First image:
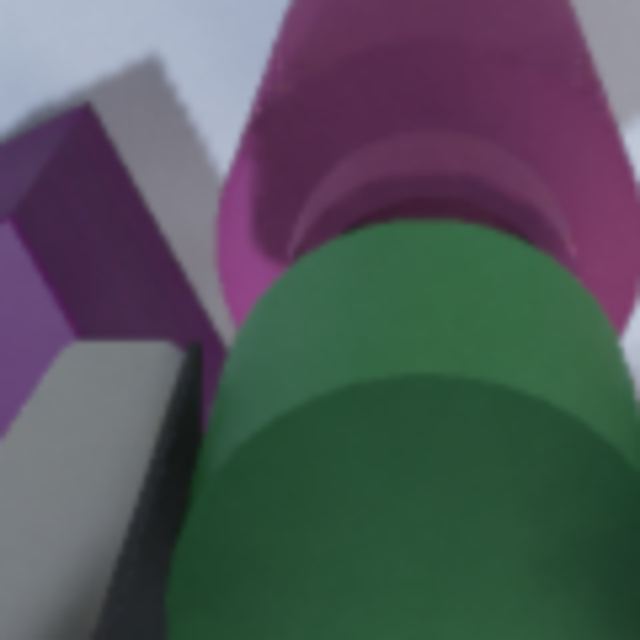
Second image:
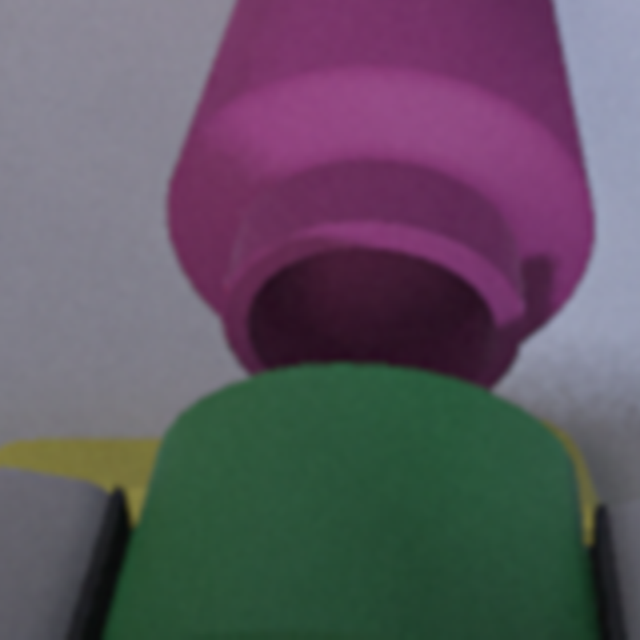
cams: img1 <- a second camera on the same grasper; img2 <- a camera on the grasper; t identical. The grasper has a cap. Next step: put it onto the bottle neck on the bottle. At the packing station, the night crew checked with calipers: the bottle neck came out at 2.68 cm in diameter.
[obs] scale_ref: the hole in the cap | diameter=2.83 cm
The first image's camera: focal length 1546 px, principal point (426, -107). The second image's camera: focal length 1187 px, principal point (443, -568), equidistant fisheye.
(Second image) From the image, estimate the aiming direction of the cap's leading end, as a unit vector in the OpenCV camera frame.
[0.00, 0.00, 1.00]
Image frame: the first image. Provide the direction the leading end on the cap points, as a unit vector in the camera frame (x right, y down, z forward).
[0.00, -0.18, 0.98]
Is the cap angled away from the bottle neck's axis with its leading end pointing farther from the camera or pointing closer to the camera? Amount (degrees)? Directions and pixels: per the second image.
0.0°
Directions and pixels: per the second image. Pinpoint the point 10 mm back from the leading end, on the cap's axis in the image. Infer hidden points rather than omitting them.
(359, 590)
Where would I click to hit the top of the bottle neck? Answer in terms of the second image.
(371, 335)
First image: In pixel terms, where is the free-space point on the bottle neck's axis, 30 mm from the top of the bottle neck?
(433, 508)
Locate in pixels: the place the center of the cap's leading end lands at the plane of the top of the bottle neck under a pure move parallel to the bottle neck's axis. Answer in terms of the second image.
(377, 341)
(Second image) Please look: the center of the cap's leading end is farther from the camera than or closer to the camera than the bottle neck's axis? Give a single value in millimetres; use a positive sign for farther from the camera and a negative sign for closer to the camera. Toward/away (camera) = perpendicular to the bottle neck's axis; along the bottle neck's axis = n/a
0.7
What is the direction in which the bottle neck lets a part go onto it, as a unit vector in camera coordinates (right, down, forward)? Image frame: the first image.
[0.00, -0.18, 0.98]
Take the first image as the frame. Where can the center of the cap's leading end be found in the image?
(426, 415)
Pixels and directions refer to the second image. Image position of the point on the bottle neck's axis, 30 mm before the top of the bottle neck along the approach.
(350, 597)
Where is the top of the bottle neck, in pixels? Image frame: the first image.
(432, 314)
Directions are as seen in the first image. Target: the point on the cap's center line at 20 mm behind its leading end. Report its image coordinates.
(426, 576)
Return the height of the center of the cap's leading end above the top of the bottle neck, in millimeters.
18.8 mm
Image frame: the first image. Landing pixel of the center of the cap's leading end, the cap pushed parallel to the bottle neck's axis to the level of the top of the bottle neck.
(426, 306)
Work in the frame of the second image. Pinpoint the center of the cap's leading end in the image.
(366, 493)
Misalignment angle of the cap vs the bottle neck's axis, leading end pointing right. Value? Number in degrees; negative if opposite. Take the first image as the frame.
0.0
